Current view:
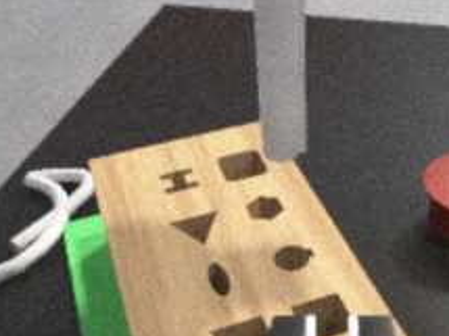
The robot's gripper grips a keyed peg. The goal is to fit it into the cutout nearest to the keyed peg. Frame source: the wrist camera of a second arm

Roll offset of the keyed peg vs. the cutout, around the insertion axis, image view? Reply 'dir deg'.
cw 13.1
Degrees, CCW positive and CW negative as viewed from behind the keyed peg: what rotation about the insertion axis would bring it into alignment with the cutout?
13.1°
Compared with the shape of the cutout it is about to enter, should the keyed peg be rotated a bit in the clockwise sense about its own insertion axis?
No
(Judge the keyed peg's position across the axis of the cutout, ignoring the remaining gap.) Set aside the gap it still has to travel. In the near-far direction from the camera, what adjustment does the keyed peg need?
Move it farther from the camera.
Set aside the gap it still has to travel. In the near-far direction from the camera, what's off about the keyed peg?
It's too near the camera.
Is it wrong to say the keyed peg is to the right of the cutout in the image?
Yes
